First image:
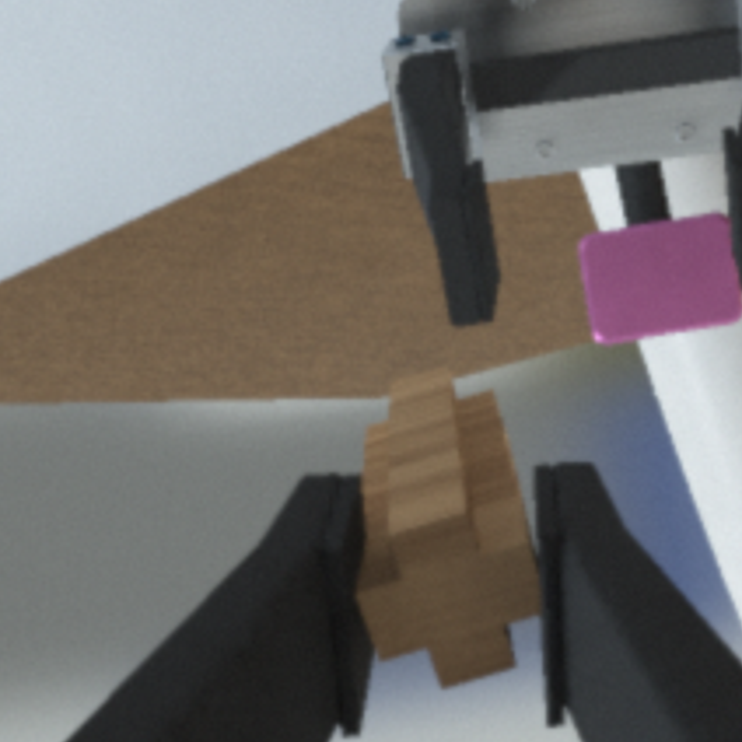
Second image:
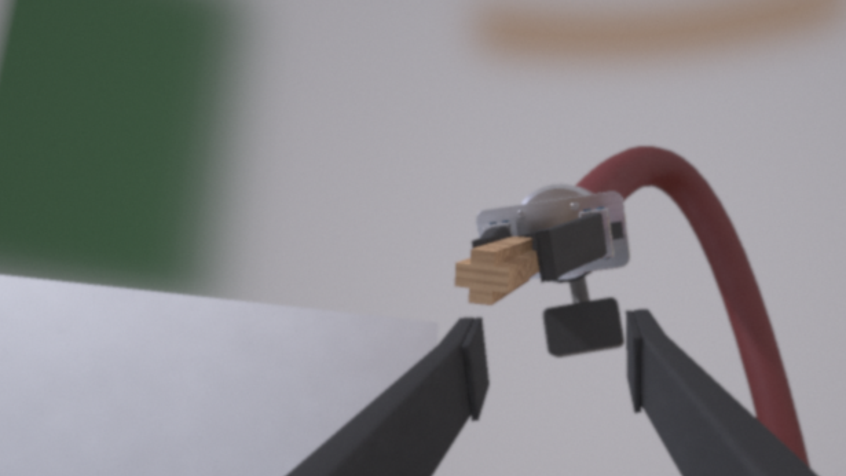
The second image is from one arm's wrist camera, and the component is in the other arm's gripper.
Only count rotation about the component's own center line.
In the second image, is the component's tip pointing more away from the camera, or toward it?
toward
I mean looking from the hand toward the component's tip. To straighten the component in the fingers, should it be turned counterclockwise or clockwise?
clockwise
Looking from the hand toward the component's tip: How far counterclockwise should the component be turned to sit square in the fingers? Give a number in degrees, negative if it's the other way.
-13
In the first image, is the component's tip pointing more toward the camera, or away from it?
away
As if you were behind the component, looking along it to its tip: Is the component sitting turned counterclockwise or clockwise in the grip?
counterclockwise
